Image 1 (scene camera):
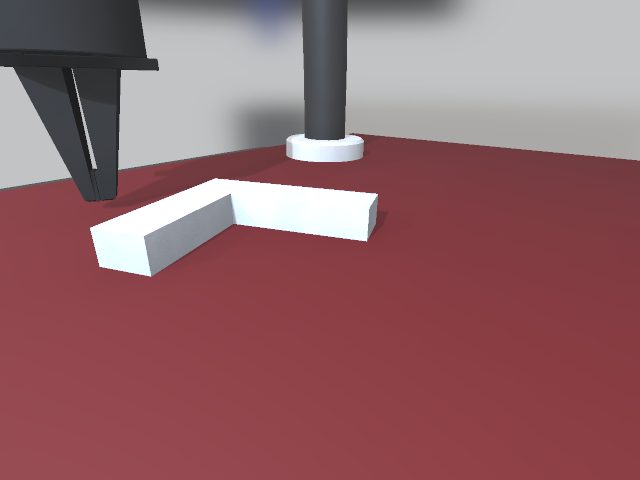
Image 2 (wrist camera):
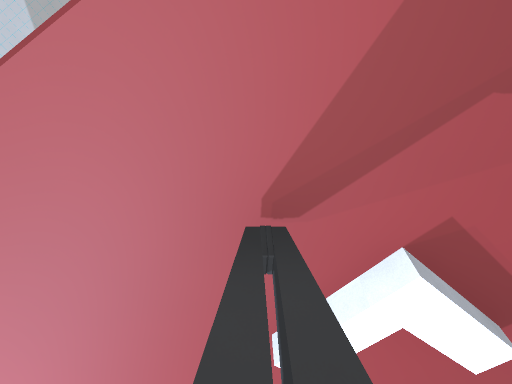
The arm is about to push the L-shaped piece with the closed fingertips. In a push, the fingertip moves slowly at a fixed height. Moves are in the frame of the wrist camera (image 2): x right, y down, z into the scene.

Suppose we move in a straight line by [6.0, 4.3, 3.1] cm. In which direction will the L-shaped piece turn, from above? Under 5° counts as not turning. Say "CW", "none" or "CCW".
none

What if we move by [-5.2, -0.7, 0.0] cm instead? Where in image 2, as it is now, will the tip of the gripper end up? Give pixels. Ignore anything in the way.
[144, 216]

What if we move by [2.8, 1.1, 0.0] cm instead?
[328, 258]
